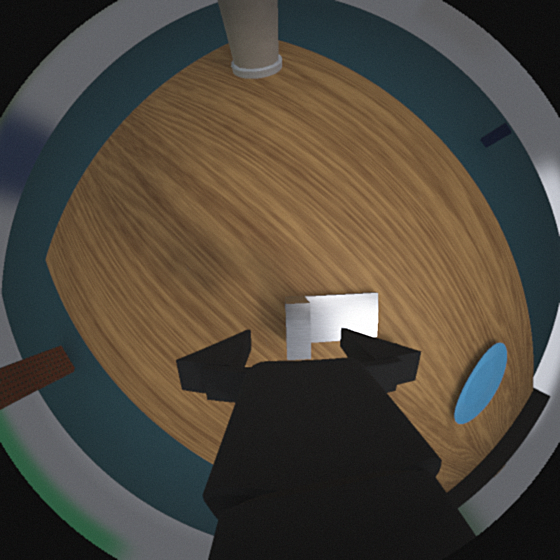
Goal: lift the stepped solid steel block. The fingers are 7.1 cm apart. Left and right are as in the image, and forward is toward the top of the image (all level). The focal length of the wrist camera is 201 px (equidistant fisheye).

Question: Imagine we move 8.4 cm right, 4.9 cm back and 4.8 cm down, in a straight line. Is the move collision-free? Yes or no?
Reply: No

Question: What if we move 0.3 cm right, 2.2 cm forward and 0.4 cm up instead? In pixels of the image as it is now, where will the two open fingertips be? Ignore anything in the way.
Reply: (252, 312) and (346, 310)

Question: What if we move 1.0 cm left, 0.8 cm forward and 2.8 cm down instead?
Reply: (244, 320) and (322, 319)

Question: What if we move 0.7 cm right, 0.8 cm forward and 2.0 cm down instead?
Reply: (262, 323) and (342, 321)

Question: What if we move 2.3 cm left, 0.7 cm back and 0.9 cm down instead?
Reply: (227, 341) and (310, 341)
